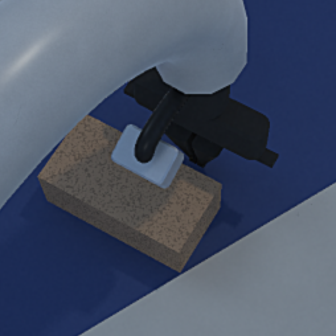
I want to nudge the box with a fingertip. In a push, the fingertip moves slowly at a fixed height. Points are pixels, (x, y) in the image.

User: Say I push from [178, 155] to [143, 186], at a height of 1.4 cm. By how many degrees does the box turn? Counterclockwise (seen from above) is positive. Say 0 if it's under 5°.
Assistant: 0
